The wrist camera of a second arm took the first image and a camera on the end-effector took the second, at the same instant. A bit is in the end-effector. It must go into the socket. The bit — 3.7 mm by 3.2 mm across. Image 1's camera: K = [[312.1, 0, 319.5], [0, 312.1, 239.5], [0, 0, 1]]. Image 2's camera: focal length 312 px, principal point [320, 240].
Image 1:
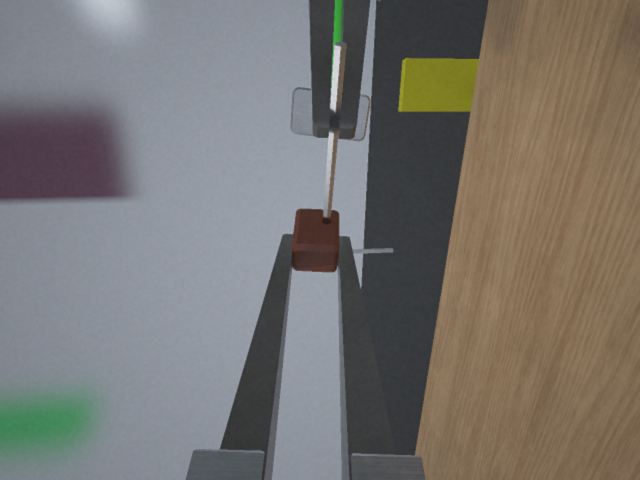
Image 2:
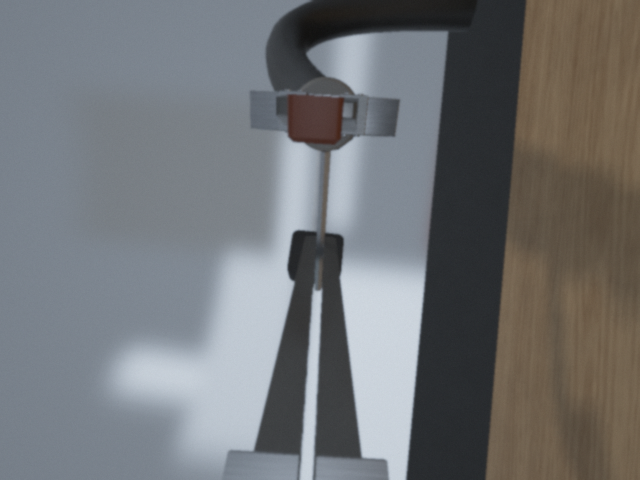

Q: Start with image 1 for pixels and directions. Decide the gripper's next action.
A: It's lined up and straight, so push it straight in.
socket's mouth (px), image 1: [326, 220]
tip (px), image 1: [327, 215]
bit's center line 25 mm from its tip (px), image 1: [331, 165]
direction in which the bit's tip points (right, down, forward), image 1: [-0.04, 0.66, 0.75]
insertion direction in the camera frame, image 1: [-0.03, 0.66, 0.75]
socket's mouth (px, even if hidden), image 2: [325, 141]
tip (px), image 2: [324, 151]
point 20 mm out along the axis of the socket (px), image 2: [322, 192]
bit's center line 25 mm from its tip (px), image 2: [321, 211]
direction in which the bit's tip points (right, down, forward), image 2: [0.05, -0.91, -0.41]
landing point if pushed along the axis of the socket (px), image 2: [325, 141]
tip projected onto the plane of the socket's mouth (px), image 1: [326, 220]

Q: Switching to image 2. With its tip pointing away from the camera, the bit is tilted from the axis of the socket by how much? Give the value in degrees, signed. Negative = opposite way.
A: 0

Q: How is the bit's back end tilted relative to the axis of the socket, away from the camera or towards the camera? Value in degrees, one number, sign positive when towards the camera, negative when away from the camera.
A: 0
